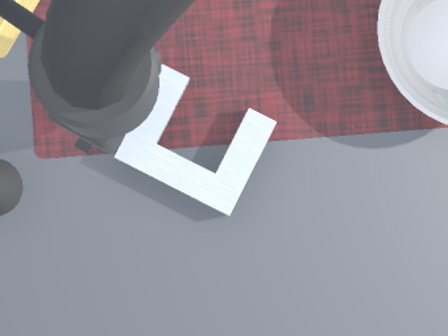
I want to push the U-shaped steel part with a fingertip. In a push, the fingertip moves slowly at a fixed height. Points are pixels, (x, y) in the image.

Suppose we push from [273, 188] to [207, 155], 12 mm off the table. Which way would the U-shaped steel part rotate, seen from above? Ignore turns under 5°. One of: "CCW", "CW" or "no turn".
no turn
